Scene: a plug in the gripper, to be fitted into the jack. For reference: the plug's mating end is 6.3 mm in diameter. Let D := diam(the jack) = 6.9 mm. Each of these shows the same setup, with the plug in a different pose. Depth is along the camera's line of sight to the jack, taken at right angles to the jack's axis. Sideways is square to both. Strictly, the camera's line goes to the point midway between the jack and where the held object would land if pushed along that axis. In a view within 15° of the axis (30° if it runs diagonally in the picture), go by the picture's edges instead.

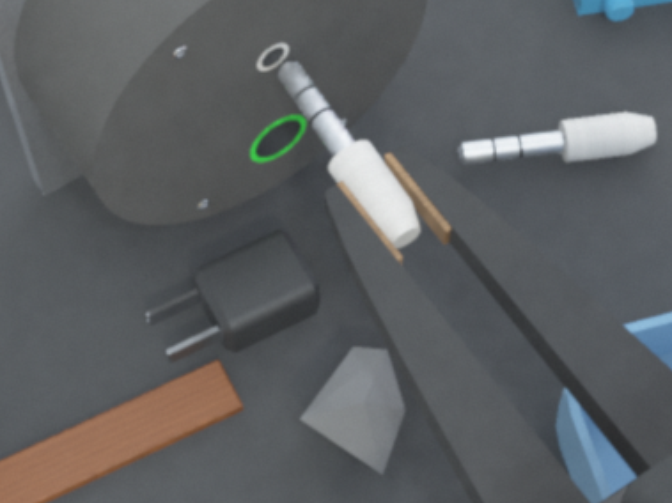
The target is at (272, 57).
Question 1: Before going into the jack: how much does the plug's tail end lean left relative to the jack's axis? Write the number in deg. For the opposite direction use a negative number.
3

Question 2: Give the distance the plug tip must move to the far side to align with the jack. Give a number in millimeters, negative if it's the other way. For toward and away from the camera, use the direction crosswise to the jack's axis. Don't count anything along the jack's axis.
-3.8
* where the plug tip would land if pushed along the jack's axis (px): (280, 60)
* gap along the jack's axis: 2.7 mm

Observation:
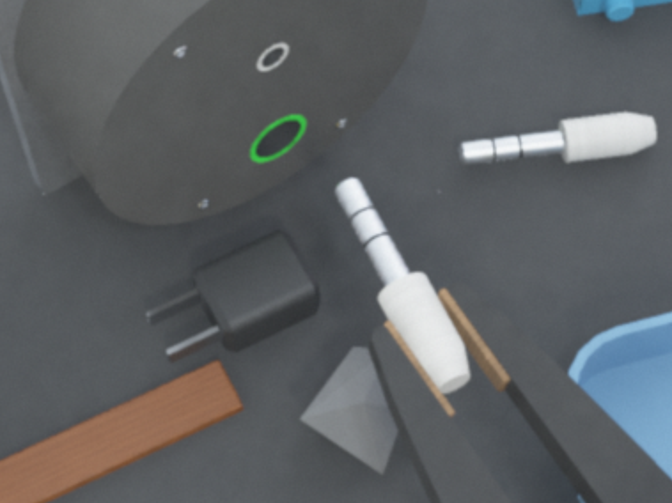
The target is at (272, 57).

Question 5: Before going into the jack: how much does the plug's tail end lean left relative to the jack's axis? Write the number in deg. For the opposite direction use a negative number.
9

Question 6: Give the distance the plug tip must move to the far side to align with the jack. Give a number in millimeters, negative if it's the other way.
8.0
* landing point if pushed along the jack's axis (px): (246, 58)
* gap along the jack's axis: 43.0 mm

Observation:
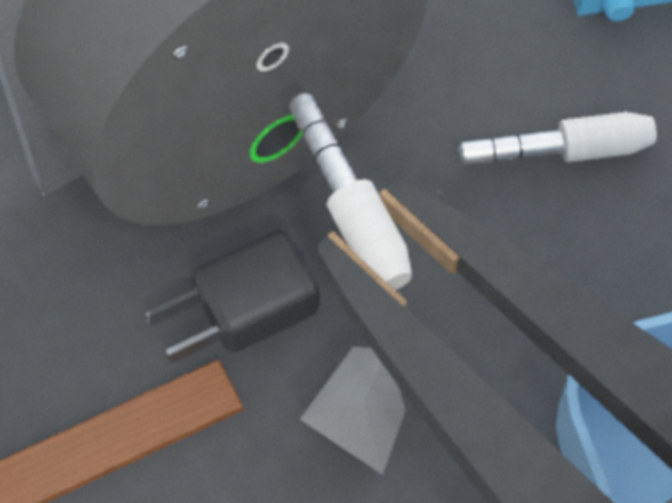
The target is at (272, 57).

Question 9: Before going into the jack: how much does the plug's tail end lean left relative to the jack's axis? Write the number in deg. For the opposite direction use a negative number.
9

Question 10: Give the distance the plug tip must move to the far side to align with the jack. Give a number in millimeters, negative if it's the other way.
-5.4
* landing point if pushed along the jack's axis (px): (274, 69)
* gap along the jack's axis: 11.1 mm

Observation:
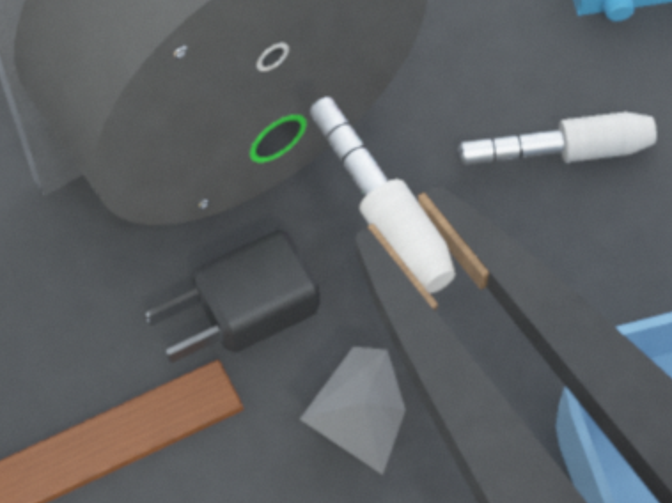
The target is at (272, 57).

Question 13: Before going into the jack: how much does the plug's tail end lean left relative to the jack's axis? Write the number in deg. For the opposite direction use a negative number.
4

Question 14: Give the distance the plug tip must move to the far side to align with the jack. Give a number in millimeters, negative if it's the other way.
4.0
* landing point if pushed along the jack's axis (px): (273, 46)
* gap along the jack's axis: 20.4 mm

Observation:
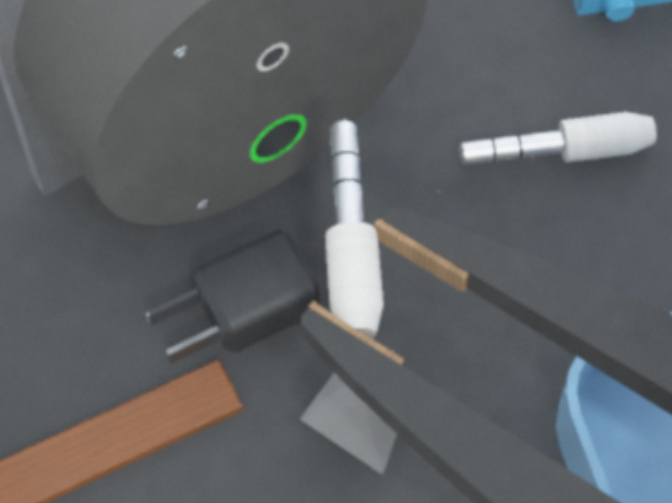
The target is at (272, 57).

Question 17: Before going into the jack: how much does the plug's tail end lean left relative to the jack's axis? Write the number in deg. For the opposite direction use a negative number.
29
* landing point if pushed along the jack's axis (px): (283, 51)
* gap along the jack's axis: 26.2 mm

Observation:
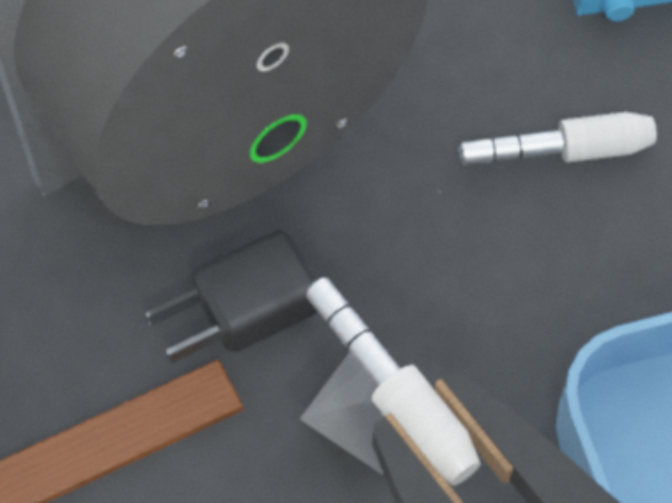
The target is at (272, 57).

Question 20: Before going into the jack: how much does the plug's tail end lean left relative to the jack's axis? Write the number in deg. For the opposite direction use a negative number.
-1

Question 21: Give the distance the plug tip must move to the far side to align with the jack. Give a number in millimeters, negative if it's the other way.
10.2
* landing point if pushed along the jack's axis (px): (179, 103)
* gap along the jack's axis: 59.5 mm

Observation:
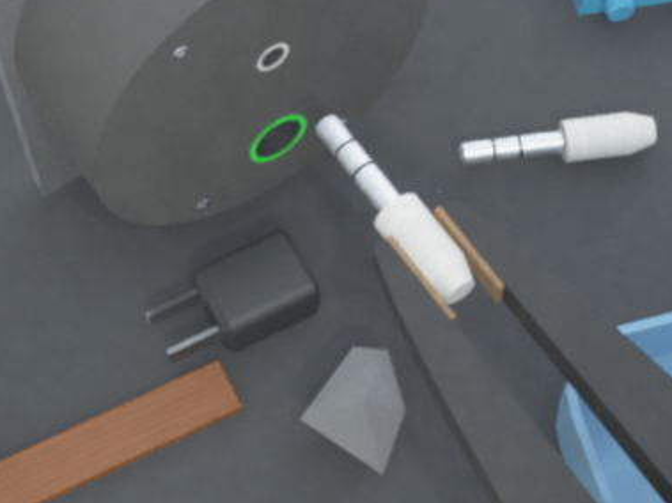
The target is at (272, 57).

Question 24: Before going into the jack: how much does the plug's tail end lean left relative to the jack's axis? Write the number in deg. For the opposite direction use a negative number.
0

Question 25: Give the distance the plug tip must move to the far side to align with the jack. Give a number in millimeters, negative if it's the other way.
0.0
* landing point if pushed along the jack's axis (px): (272, 57)
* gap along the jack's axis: 23.0 mm

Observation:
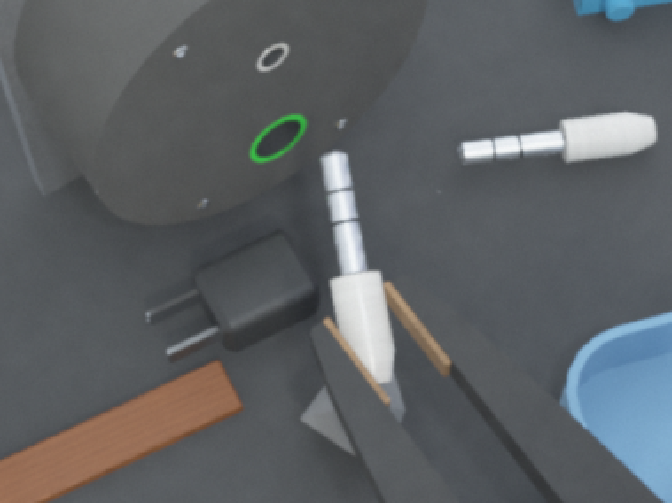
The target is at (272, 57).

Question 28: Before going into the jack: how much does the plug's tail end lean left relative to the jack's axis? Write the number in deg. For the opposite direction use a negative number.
28

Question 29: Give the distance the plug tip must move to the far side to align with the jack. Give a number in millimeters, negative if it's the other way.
4.0
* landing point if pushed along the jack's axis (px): (257, 59)
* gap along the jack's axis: 32.9 mm
